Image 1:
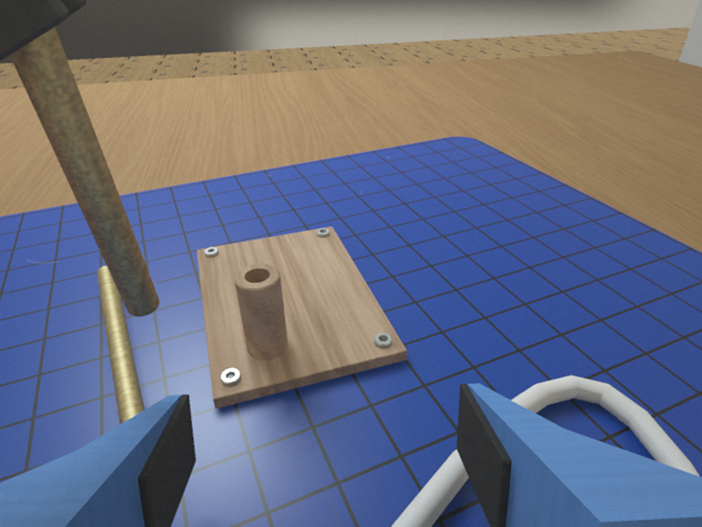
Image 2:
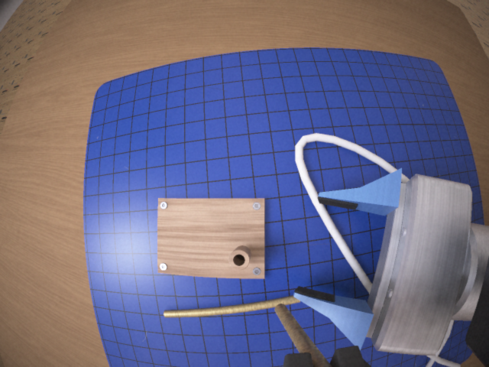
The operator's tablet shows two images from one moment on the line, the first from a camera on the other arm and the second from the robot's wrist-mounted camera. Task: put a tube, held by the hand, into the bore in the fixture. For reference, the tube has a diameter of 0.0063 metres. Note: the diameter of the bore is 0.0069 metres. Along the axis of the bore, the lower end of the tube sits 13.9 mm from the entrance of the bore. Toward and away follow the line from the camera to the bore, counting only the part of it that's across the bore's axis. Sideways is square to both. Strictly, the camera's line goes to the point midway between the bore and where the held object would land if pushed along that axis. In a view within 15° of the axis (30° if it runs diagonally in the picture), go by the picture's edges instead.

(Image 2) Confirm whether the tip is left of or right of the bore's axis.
right
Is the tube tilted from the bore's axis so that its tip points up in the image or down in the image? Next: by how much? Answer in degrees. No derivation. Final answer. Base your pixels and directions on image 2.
up, 1.5 deg
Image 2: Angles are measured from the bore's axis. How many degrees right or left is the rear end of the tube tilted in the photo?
8.6° right.
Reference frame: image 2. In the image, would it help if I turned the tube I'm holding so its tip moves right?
Yes
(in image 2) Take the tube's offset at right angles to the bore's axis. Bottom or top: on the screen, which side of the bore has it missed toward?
bottom
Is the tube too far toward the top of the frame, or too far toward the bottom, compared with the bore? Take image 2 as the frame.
Too far toward the bottom
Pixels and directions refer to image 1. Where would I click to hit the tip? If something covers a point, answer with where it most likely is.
(143, 305)
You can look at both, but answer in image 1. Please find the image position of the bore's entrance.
(257, 275)
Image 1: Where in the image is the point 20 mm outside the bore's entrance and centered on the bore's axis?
(247, 209)
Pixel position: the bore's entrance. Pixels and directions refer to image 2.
(239, 260)
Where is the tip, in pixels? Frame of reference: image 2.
(280, 308)
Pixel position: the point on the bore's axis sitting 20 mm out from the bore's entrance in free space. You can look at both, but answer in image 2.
(235, 266)
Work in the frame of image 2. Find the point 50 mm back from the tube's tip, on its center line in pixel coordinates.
(314, 359)
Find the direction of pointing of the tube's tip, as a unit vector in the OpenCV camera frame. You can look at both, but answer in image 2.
[-0.10, 0.15, 0.98]
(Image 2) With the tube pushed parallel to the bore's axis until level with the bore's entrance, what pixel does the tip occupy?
(278, 300)
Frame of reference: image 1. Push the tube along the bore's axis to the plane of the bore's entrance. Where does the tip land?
(159, 354)
